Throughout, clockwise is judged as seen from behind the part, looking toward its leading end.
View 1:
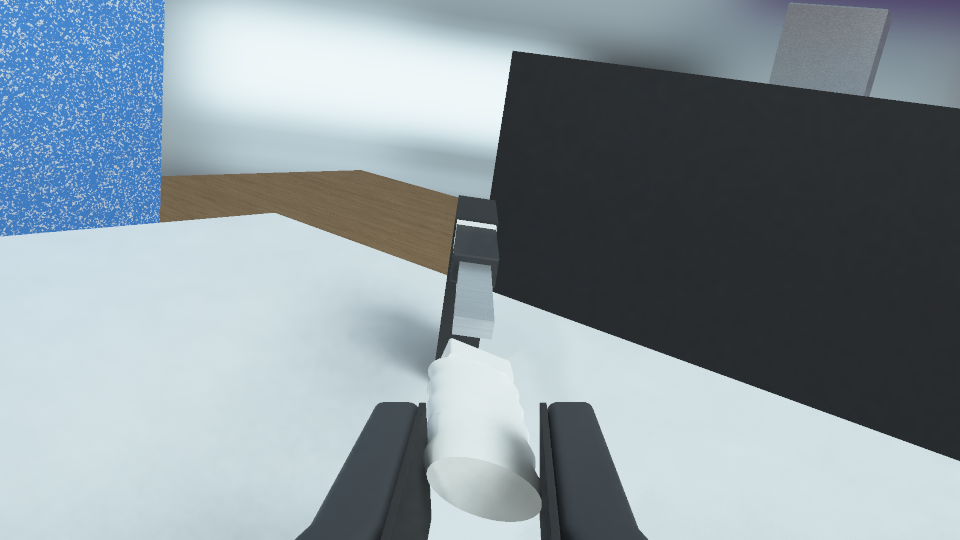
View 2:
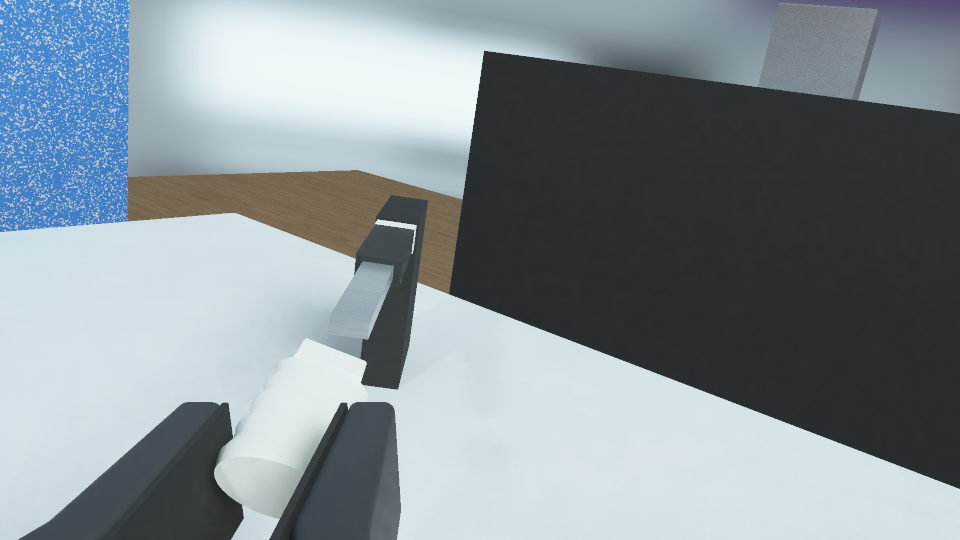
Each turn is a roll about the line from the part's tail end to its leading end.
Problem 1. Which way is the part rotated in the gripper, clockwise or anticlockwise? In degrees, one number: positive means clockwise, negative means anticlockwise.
25.0
